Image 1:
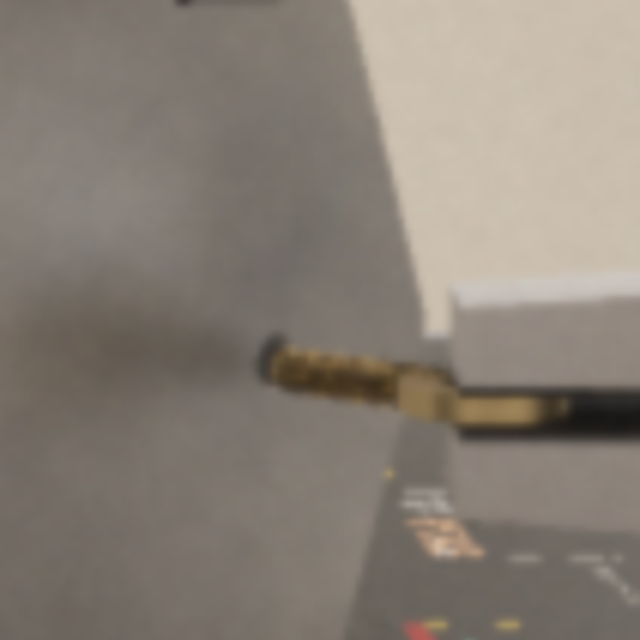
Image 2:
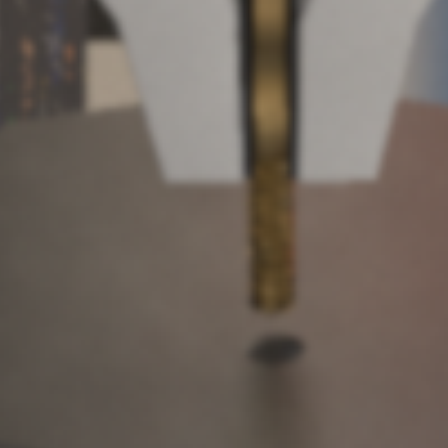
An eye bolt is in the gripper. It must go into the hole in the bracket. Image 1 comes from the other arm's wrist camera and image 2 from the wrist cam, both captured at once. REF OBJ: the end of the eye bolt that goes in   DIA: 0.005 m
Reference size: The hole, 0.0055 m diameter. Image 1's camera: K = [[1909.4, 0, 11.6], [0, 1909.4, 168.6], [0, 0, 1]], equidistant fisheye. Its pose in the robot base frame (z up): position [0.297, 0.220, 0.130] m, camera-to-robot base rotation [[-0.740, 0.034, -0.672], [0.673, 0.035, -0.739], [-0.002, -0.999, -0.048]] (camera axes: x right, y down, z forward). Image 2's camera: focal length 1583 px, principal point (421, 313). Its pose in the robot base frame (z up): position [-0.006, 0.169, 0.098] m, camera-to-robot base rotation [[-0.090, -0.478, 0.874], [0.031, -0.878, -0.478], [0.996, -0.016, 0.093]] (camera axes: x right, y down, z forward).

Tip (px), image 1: (285, 370)
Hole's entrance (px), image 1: (276, 362)
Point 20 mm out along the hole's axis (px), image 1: (424, 382)
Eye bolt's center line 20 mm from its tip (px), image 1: (438, 390)
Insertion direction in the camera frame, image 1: [-0.67, -0.03, 0.74]
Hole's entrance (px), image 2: (274, 348)
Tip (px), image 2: (272, 304)
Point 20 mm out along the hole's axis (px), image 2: (271, 172)
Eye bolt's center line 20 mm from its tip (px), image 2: (269, 126)
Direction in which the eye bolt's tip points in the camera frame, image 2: [-0.03, 0.88, 0.48]
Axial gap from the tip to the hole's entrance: 4 mm
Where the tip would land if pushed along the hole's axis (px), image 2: (272, 335)
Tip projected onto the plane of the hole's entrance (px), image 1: (259, 366)
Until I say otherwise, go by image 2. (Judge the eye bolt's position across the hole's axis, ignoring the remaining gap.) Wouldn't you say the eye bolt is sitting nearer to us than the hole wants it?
No
